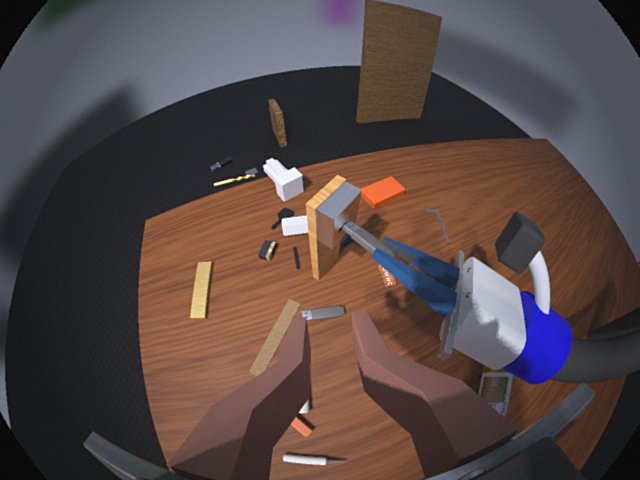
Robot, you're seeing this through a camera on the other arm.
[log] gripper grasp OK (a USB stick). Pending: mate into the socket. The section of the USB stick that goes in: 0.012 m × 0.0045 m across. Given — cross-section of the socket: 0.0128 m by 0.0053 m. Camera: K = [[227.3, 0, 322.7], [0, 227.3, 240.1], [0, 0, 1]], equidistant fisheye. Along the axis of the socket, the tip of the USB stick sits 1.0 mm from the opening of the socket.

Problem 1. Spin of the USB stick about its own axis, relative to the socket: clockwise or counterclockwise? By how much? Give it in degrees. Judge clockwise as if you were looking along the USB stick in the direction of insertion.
Unclear from this view: probably between 50 degrees clockwise and 15 degrees clockwise. I'd look again from closer, or from another side.
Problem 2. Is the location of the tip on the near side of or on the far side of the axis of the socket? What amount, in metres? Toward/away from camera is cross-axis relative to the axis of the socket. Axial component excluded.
Can't tell exactly from this view: probably between 0.0080 m to the near side and 0.0050 m to the far side. A closer look or another angle would help.
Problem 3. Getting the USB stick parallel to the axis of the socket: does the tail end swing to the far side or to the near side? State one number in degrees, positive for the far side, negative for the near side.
+6
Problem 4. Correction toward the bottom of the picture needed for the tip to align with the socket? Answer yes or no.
Yes
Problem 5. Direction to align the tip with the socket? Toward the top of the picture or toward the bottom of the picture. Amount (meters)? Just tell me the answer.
Down, 0.0035 m
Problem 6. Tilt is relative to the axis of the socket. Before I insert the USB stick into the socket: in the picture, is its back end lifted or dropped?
Dropped
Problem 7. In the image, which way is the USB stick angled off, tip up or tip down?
Tip up
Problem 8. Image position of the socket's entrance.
(342, 227)
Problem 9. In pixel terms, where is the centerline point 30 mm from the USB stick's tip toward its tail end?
(371, 244)
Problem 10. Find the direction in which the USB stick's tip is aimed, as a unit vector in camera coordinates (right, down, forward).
[-0.70, -0.58, 0.41]
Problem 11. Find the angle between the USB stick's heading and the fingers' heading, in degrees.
11 degrees
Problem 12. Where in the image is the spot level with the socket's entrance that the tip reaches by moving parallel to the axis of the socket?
(345, 224)
